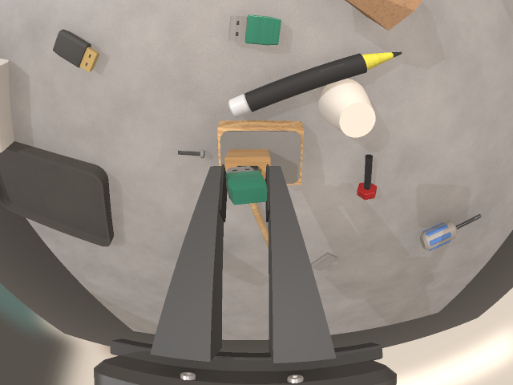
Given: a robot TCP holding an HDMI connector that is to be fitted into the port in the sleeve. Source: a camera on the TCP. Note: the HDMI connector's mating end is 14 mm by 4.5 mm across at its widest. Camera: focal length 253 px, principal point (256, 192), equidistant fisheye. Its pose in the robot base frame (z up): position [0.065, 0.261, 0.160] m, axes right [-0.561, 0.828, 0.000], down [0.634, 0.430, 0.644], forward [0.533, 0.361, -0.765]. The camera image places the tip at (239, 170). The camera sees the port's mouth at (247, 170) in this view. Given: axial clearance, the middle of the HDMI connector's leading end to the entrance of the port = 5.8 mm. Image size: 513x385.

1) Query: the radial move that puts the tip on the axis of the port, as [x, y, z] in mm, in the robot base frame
[-1.0, 3.8, 0.5]

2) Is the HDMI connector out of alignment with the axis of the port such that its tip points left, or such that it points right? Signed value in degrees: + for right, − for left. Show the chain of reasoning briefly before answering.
Tip at (239, 170)
20 mm back along its center line: (247, 189)
If it were straight, that would be at (236, 183)
The difference has a component of 11.3 px right
At about 2.37 px/mm, that's 11.3 / 2.37 = 4.8 mm
Its rear end leans asin(4.8 / 20) = 14° that way, so its tip points left
Final answer: -14

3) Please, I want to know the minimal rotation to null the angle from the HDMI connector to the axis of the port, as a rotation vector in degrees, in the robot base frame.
[14, 0, 4]

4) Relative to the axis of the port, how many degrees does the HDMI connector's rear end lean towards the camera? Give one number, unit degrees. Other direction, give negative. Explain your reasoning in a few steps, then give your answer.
Tip at (239, 170)
20 mm back along its center line: (247, 189)
If it were straight, that would be at (236, 183)
The difference has a component of 4.2 px away from the camera
At about 2.23 px/mm, that's 4.2 / 2.23 = 1.9 mm
Its rear end leans asin(1.9 / 20) = 5° that way, so its tip points towards the camera
Final answer: -5

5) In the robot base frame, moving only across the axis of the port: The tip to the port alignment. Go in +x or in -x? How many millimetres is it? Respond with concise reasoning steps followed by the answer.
Move right ≈ 3.9 mm, along [-0.41, 0.91, 0.06]
Move away from the camera ≈ 0.7 mm, along [0.87, 0.37, 0.33]
x: 3.9 × -0.41 + 0.7 × 0.87 = -1.0 mm
Final answer: 1.0 mm -x

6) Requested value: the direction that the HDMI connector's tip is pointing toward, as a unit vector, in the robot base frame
[0.28, -0.07, -0.96]
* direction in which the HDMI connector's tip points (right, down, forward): [-0.22, -0.47, 0.86]
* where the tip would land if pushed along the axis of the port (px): (240, 167)
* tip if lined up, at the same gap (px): (247, 173)
